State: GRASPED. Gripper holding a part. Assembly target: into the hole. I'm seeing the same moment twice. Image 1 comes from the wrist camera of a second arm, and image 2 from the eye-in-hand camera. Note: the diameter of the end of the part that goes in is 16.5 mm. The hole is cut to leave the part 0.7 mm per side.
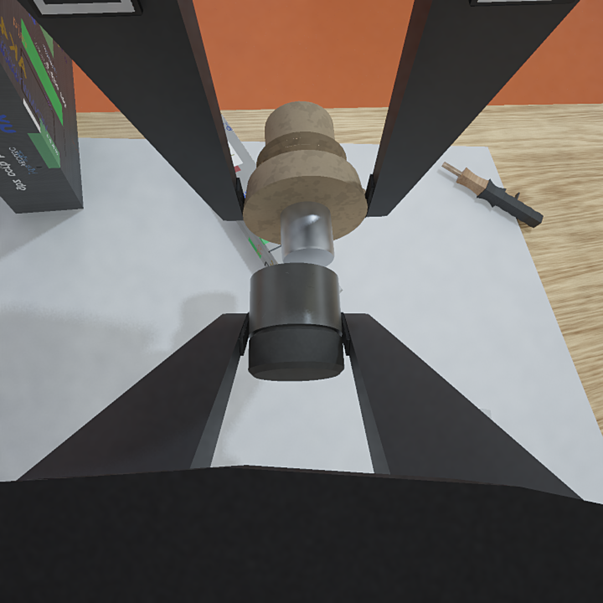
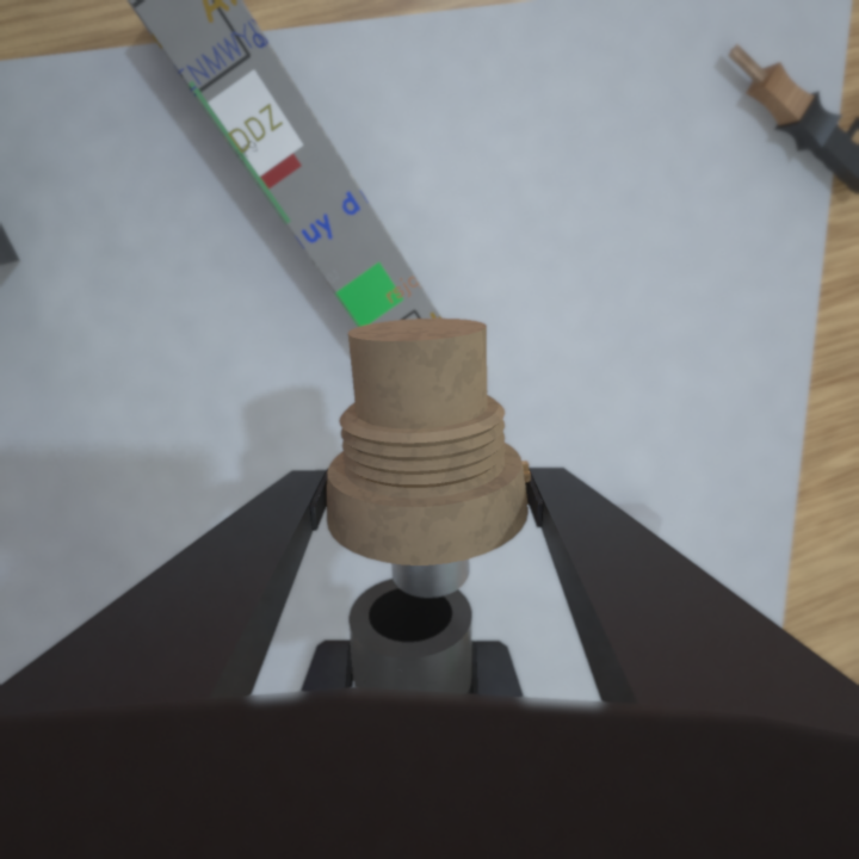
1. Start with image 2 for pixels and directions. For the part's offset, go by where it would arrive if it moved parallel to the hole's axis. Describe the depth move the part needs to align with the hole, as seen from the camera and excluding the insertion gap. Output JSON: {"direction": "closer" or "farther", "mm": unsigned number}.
{"direction": "closer", "mm": 2.0}

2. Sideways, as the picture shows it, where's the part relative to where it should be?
Too far right

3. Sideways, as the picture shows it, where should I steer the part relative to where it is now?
Further left

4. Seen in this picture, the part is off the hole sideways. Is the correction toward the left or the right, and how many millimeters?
Toward the left, 4.6 mm

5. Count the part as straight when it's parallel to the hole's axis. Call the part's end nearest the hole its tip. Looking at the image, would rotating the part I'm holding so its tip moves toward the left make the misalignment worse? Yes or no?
No

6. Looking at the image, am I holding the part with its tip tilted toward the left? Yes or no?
No
